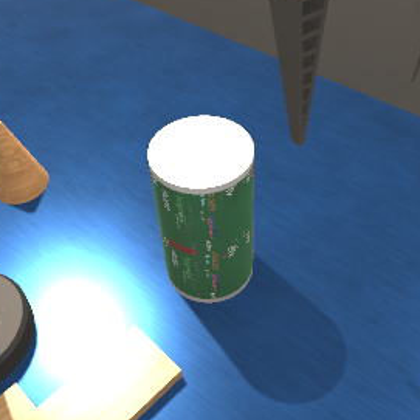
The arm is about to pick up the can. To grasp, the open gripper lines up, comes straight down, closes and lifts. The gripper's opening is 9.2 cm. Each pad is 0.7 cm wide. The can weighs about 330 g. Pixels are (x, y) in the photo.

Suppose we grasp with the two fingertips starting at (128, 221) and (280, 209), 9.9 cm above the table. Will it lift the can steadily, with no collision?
No.
